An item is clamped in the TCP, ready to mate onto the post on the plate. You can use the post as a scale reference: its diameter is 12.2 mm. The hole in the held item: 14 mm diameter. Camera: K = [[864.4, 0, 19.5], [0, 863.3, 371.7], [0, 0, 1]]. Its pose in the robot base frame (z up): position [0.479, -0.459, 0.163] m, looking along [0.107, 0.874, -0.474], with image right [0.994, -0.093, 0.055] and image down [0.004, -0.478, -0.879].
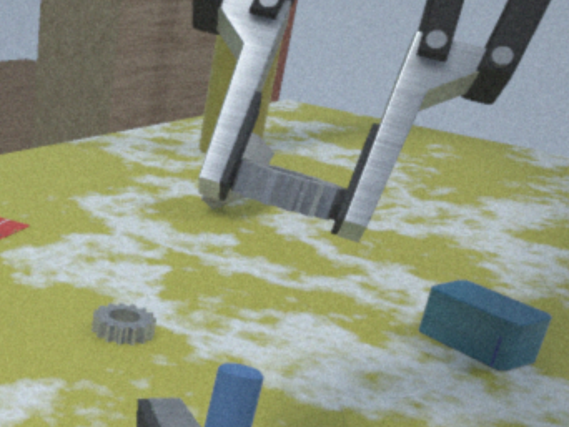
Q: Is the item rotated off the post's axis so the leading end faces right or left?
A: Left

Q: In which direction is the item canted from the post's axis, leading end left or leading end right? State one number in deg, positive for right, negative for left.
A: -6.4

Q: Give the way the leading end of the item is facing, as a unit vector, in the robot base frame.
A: [-0.21, -0.10, -0.97]

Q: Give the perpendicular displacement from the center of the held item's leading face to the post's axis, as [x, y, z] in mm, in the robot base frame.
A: [0.3, 0.6, -0.2]

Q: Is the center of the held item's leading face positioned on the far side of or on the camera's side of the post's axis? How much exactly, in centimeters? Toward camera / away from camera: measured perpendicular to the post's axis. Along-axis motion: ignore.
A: Hard to tell from this view: probably between 0.7 cm to the camera's side and 0.3 cm to the far side. A closer look or another angle would help.

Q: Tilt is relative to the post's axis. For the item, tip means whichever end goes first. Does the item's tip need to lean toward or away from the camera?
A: It needs to lean toward the camera.
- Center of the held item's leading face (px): (281, 203)
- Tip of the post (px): (242, 368)
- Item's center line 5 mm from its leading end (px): (289, 184)
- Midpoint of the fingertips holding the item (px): (278, 209)
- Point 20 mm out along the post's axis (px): (259, 294)
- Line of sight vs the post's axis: 78.8°
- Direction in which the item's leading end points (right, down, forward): [-0.25, 0.90, 0.35]

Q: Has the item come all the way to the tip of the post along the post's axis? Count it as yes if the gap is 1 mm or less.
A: No
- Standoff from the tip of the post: 4.4 cm
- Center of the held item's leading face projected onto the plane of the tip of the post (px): (241, 368)
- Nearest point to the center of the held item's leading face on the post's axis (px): (282, 203)
